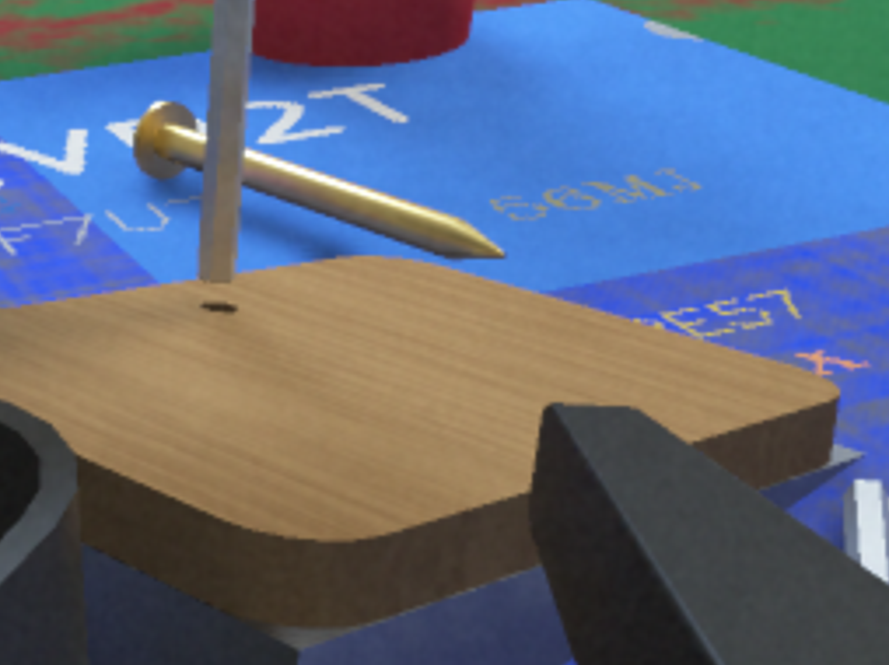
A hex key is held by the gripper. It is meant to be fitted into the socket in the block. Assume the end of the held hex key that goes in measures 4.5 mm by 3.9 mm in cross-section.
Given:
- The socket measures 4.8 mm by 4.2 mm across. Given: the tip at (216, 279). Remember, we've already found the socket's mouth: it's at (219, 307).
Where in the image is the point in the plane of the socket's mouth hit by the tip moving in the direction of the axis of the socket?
(213, 308)
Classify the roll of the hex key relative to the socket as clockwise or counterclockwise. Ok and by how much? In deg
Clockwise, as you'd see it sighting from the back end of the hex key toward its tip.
Hard to tell from this view: probably between 21.0° clockwise and 20.0° counterclockwise. I'd look again from closer, or from another side.
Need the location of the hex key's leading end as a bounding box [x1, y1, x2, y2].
[197, 274, 234, 284]
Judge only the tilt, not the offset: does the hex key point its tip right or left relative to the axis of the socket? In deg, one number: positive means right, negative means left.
1.6
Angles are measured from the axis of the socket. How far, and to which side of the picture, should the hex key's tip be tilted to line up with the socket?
1.6° to the left
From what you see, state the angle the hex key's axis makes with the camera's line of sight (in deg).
74.5°
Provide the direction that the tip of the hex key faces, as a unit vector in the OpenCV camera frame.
[-0.05, 0.98, 0.17]
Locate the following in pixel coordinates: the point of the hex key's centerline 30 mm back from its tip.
(233, 13)
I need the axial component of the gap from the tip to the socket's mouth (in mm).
3.3 mm
